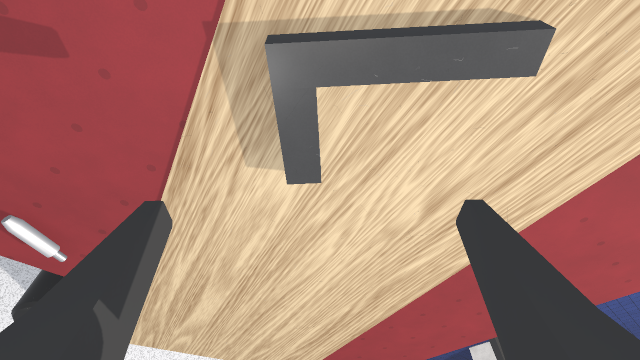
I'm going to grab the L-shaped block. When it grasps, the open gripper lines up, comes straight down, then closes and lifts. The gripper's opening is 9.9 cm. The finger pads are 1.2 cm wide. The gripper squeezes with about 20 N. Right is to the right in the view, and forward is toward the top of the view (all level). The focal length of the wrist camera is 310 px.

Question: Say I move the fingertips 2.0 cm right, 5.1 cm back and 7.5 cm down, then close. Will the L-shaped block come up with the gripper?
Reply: No

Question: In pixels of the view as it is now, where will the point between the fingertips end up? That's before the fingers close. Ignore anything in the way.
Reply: (347, 177)

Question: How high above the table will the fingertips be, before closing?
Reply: 0.2 cm
